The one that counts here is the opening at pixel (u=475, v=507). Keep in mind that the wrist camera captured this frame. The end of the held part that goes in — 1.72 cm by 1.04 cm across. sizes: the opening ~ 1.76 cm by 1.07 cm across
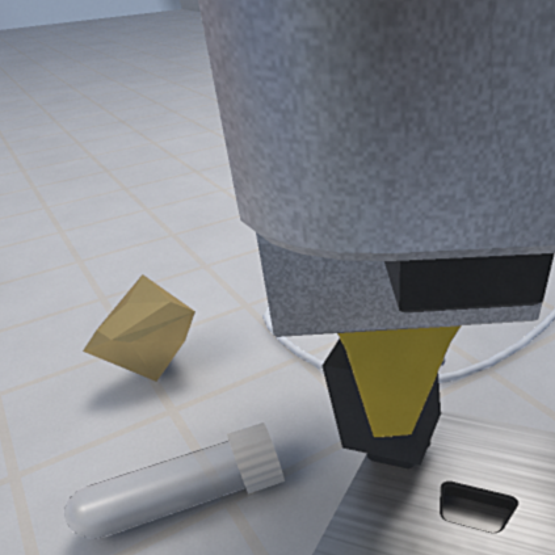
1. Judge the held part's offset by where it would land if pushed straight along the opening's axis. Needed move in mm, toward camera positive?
17.0 mm
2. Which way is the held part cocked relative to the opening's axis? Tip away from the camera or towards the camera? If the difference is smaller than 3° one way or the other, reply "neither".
away
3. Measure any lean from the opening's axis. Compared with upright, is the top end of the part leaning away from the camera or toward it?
toward
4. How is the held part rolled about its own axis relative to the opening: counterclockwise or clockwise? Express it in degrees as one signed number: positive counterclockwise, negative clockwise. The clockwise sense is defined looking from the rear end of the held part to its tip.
-0.4
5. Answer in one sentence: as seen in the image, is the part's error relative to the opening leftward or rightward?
Its error is leftward.
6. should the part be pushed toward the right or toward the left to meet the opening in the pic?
toward the right
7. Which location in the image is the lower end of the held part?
(395, 450)
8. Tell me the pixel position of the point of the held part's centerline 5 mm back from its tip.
(393, 438)
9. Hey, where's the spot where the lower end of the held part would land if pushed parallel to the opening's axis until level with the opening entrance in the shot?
(395, 453)
